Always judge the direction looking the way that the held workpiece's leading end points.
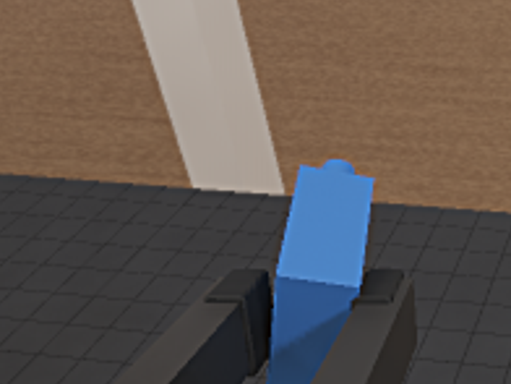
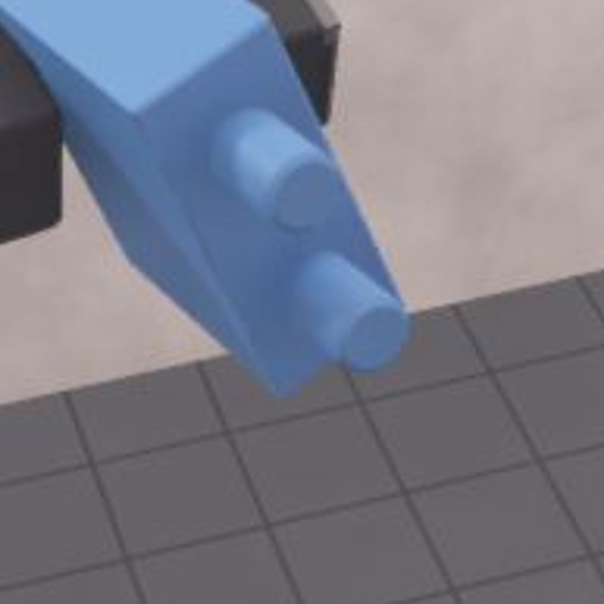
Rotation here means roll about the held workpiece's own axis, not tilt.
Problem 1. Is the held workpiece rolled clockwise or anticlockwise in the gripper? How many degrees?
Clockwise, 17 degrees
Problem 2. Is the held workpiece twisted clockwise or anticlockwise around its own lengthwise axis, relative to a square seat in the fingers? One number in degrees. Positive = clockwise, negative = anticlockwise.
17
